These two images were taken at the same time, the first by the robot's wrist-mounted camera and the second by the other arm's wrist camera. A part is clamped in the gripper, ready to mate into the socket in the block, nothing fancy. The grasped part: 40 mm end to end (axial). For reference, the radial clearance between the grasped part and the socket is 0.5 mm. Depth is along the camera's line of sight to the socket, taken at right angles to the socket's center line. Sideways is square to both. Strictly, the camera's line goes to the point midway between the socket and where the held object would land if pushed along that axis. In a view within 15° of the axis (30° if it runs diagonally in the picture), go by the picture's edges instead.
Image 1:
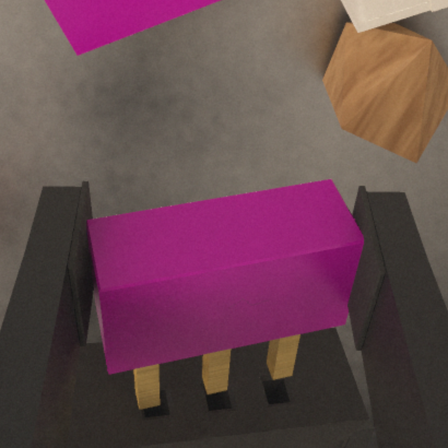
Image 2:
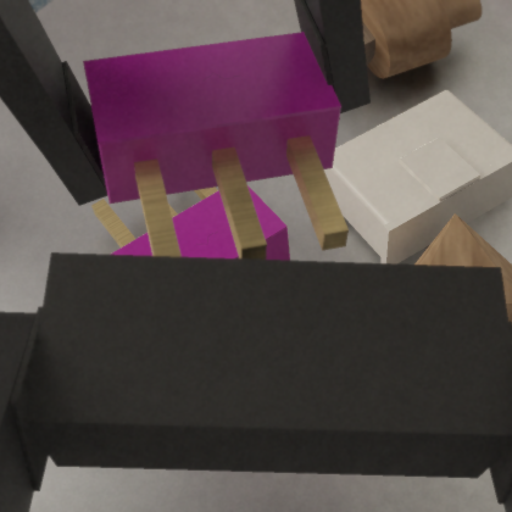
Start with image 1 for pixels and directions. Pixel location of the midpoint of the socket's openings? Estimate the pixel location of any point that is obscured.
(218, 395)
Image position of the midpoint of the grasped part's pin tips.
(214, 383)
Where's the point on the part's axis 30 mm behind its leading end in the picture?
(221, 274)
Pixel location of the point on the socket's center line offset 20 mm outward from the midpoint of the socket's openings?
(258, 344)
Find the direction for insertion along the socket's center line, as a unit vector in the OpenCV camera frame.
[-0.30, 0.64, 0.71]
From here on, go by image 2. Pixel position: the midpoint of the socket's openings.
(271, 286)
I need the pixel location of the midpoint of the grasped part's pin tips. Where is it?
(253, 254)
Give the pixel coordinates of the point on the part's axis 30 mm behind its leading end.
(210, 115)
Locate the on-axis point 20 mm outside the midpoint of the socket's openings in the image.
(273, 168)
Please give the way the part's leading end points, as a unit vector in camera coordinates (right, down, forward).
[0.24, 0.79, -0.56]
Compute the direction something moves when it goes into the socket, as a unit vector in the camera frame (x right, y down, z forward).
[-0.02, 0.89, -0.45]
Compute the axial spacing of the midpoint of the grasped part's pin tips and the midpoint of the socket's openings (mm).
5.1 mm
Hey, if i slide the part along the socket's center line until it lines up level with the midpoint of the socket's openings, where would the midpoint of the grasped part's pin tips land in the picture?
(253, 286)
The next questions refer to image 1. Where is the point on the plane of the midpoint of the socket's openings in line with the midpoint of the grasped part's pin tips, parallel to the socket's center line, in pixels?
(205, 395)
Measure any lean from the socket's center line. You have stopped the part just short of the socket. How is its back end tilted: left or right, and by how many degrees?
Left, 16.4°
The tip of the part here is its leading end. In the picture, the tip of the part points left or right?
right
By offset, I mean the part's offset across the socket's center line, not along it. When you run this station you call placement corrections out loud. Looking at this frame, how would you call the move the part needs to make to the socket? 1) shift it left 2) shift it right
2
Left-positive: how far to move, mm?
-1.9 mm
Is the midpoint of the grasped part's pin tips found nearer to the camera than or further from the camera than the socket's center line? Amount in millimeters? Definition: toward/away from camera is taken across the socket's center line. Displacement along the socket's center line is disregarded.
Nearer, 1.7 mm
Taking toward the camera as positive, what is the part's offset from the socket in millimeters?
1.7 mm
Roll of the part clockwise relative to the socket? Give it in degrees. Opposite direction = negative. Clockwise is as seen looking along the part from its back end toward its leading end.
-0.3
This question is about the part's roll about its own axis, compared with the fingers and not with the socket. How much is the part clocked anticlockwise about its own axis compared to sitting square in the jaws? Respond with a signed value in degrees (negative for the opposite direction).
14.6
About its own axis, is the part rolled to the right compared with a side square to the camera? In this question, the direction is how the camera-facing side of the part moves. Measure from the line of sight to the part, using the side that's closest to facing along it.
Yes
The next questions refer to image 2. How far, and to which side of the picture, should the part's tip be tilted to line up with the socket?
14.8° to the left
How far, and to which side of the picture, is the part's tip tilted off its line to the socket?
14.8° to the right
